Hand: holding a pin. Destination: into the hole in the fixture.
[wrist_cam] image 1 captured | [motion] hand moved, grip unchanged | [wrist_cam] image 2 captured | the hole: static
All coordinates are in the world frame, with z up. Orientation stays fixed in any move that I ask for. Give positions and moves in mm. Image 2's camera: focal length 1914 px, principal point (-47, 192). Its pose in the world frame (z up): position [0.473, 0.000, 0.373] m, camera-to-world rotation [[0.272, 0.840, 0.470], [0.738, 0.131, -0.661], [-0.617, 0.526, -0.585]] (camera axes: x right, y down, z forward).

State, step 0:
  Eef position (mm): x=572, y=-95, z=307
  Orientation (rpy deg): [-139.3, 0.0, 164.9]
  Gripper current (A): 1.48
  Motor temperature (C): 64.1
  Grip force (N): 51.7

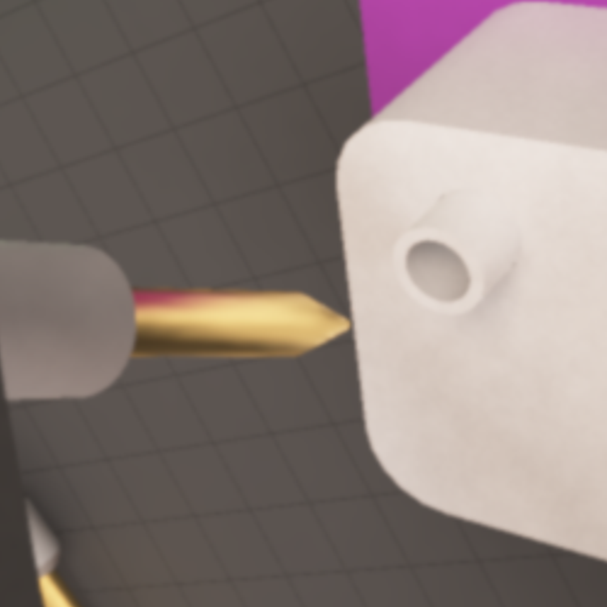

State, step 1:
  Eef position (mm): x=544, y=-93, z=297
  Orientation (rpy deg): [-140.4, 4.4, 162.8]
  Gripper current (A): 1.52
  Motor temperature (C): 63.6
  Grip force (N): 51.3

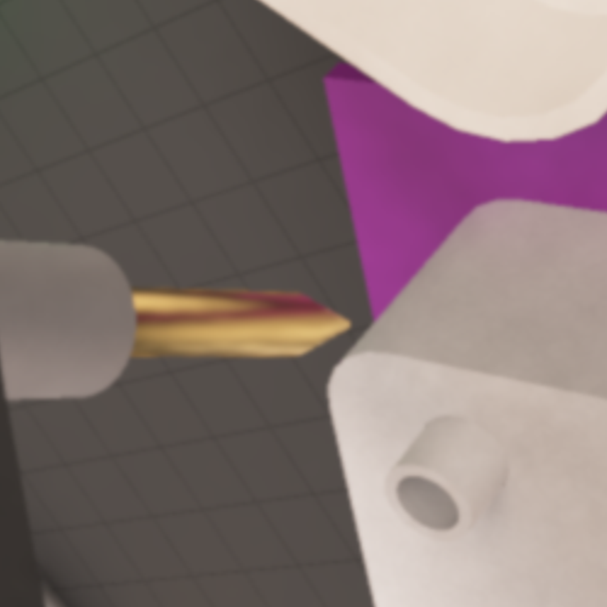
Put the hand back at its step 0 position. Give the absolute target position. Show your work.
Now at x=544, y=-93, z=297
Move by x=28, y=-2, z=10
x: 544 + 28 = 572
y: -93 - 2 = -95
z: 297 + 10 = 307
So: x=572, y=-95, z=307
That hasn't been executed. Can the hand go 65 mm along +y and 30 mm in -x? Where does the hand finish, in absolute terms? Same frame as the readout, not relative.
x=514, y=-28, z=297
